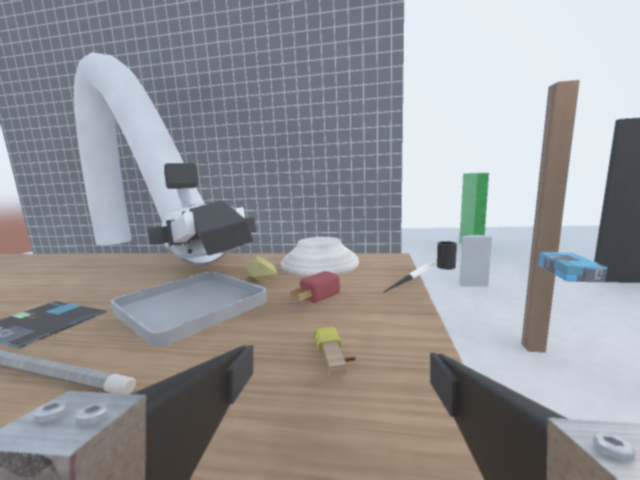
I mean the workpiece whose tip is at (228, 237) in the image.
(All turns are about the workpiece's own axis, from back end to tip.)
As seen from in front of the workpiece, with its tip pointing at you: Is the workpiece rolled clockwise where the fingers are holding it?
No
